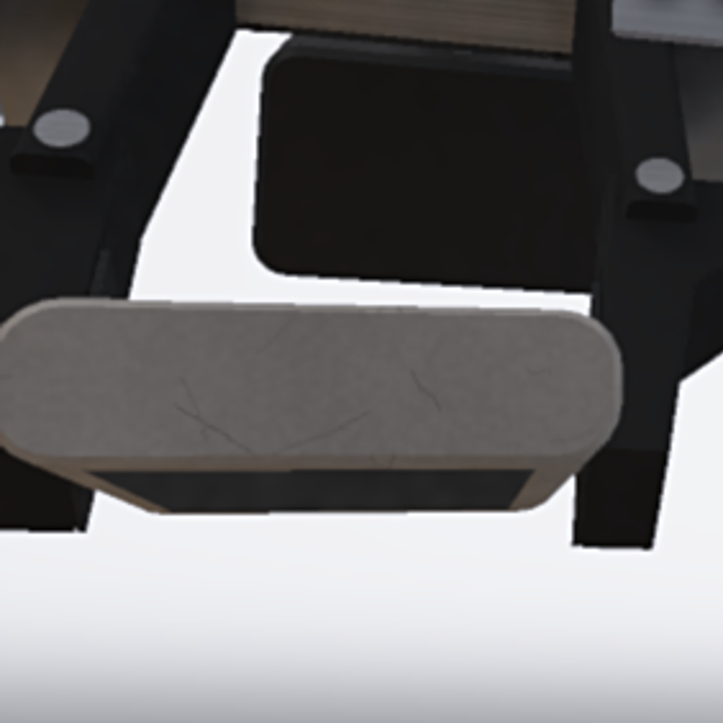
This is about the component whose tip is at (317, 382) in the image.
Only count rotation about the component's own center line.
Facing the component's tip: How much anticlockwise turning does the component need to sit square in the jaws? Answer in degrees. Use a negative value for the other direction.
-3
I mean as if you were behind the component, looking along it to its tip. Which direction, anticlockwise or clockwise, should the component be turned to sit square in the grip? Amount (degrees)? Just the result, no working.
3° anticlockwise
